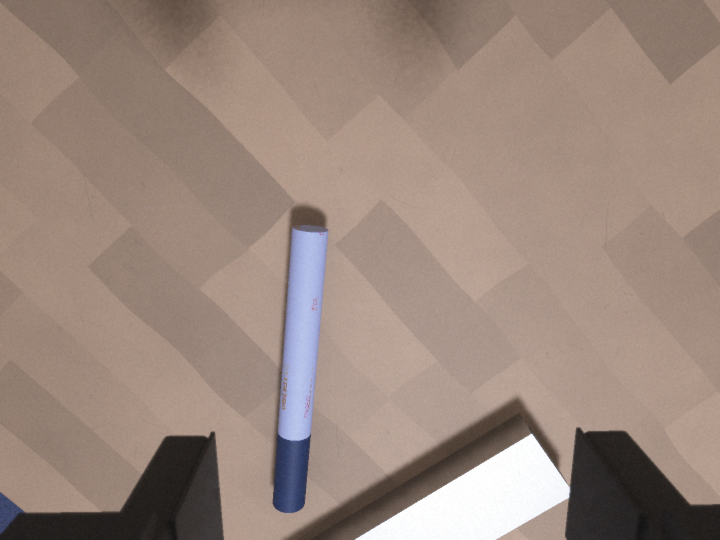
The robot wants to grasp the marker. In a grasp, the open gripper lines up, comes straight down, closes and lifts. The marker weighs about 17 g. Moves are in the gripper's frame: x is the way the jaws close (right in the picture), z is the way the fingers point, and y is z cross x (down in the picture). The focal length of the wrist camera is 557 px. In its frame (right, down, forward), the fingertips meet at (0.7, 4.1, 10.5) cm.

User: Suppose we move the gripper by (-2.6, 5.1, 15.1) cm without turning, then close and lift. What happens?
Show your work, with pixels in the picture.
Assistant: Open fingertips: (248, 378) and (387, 376)
Their height above the table: 0.6 cm
Way in: clear.
The fingers overlap it by 1.0 cm from their tips.
Width at the pads: 1.6 cm
Once gripped, the pads press on it head-on.
Weight: about 17 g
Center of mass: (298, 375), 0.2 cm horizontally from the middle of where it's gripped
The pads can hold that.
Answer: It's held firmly, and lifts cleanly.
